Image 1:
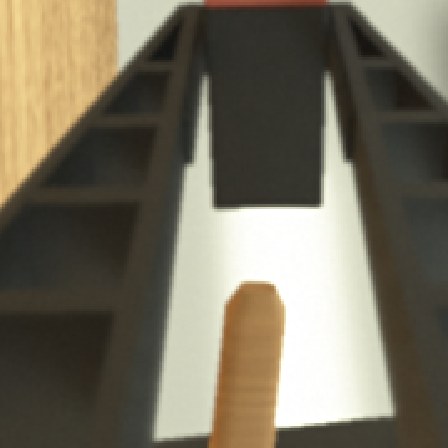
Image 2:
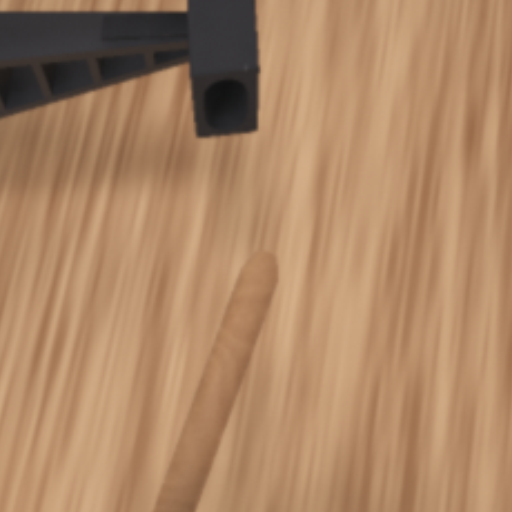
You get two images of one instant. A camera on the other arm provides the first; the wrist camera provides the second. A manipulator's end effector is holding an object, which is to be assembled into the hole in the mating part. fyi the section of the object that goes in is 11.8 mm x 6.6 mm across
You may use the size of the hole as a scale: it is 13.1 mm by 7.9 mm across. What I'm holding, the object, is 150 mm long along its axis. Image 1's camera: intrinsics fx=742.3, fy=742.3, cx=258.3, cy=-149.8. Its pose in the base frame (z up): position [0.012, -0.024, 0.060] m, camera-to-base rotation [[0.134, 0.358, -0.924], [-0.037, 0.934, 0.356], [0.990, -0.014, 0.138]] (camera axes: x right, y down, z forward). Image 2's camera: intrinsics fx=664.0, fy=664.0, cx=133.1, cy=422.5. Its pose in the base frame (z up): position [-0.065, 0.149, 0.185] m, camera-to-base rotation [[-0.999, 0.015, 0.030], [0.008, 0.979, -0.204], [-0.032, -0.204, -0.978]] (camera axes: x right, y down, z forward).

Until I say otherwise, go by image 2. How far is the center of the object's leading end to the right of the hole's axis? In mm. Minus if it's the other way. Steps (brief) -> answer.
Leading end at (264, 258), hole at (225, 105)
Gap along the axis ≈ 30.3 mm
Pushed straight in, it lands at (255, 108)
Its miss has a component of 29.6 px to the right
Scale that way ≈ 5.58 px/mm
Offset = 29.6 / 5.58 = 5.3 mm
Answer: 5.3

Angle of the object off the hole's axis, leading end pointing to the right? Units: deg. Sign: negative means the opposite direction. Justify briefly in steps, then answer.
Leading end at (264, 258)
30 mm back along its center line: (205, 421)
If it were straight, that would be at (275, 427)
The difference has a component of 69.6 px to the left
At about 6.14 px/mm, that's 69.6 / 6.14 = 11.3 mm
Its tail end leans asin(11.3 / 30) = 22° that way, so its leading end points to the right
Answer: 22

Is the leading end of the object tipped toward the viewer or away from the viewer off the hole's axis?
Toward

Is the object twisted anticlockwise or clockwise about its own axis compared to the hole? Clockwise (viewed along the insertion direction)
Clockwise

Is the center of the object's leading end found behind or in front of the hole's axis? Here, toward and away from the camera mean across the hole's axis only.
Behind

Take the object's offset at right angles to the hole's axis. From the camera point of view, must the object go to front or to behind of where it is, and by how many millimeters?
To front, 1.9 mm
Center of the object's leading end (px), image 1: (258, 286)
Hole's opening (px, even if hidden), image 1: (267, 180)
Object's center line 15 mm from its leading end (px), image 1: (249, 369)
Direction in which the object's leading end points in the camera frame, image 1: [0.11, -0.99, 0.02]
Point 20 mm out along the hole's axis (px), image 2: (230, 202)
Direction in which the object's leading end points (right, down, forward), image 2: [0.34, -0.94, 0.06]
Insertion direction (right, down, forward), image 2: [-0.01, -0.97, 0.25]
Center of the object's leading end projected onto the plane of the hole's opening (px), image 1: (256, 155)

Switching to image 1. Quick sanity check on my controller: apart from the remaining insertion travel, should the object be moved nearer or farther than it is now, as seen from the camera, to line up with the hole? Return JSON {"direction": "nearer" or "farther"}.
{"direction": "nearer"}
